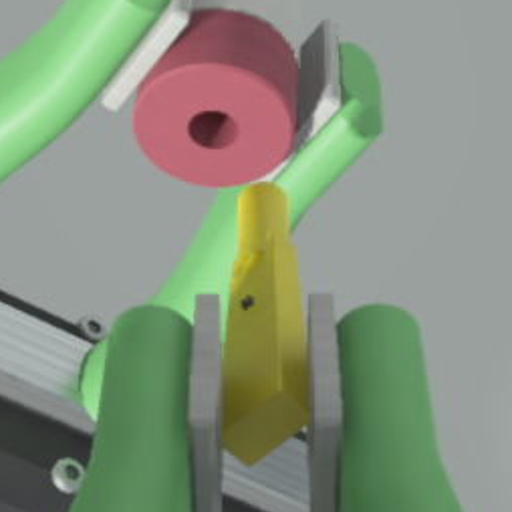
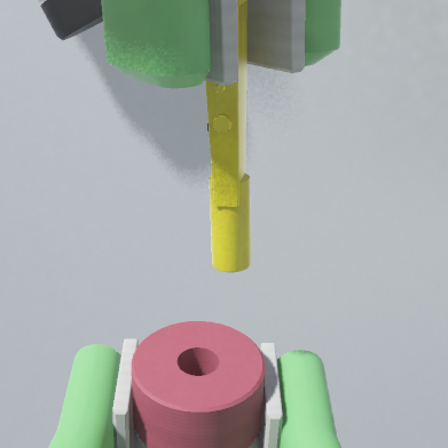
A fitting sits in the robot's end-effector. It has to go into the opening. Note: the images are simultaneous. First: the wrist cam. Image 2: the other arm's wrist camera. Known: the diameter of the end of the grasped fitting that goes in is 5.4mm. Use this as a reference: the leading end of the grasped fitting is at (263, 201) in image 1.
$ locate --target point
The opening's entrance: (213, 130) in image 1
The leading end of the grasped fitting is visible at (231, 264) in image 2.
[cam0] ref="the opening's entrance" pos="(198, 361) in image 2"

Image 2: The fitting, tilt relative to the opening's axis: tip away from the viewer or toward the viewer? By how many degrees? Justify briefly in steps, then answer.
Tip at (231, 264)
20 mm back along its center line: (227, 124)
If it were straight, that would be at (236, 134)
The difference has a component of 11.7 px away from the viewer
At about 3.35 px/mm, that's 11.7 / 3.35 = 3.5 mm
Its back end leans asin(3.5 / 20) = 10° that way, so its tip points toward the viewer
Answer: 10 degrees toward

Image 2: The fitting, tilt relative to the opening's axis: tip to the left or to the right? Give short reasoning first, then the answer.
Tip at (231, 264)
20 mm back along its center line: (227, 124)
If it were straight, that would be at (236, 134)
The difference has a component of 8.7 px to the left
At about 7.85 px/mm, that's 8.7 / 7.85 = 1.1 mm
Its back end leans asin(1.1 / 20) = 3° that way, so its tip points to the right
Answer: Right

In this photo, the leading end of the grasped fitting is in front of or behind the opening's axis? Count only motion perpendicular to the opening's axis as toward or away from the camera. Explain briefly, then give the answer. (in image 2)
Image 2: tip at (231, 264), opening at (198, 361)
Image 1: tip at (263, 201), opening at (213, 130)
Let g be the gap along the axis, d the offset away from image 2's camera, and s the offset to the right in image 2
s ≈ 4.3 mm
In image 2 it looks 13.4 mm out along the axis: 0.75 g + 0.67 d - 0.02 s = 13.4
In image 1 it looks 7.0 mm out along the axis: 0.66 g - 0.66 d + 0.36 s = 7.0
Solving: g = 13.4 mm, d = 5.1 mm
Answer: Behind

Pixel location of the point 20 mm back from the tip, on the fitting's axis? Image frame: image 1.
(263, 318)

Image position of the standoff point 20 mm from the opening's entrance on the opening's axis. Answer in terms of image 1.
(198, 254)

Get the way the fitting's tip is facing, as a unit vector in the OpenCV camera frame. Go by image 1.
[0.01, -0.50, 0.87]

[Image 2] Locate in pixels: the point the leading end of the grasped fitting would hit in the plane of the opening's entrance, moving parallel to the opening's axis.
(228, 338)

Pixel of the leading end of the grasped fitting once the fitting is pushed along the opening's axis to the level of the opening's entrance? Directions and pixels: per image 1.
(269, 120)

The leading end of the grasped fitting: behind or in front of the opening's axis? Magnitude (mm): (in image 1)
2.3 mm in front
